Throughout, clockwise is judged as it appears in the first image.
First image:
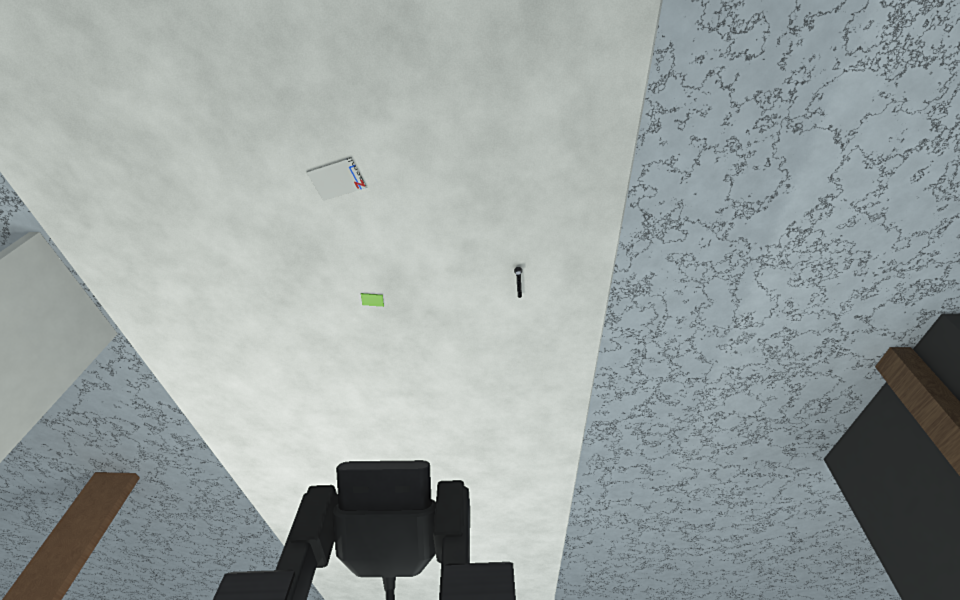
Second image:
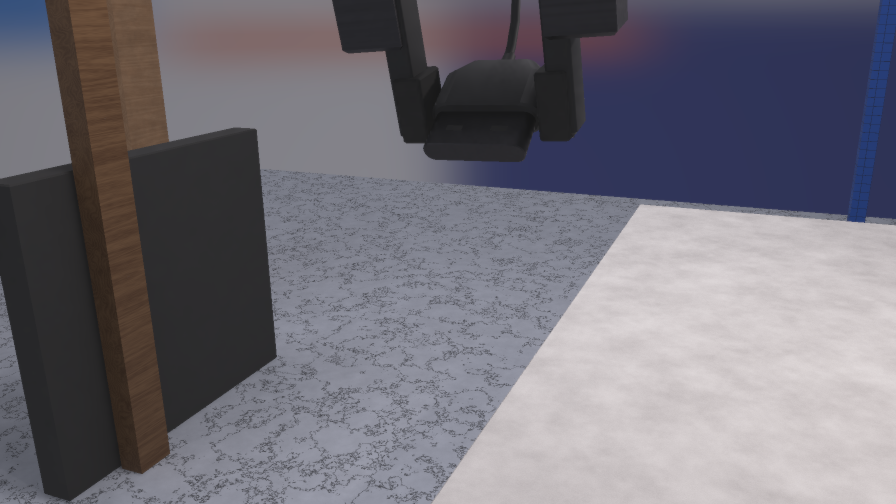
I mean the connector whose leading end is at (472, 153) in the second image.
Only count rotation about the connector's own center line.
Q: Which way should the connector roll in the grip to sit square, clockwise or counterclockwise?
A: counterclockwise

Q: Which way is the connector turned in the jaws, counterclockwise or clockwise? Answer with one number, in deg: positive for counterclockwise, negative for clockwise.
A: -2
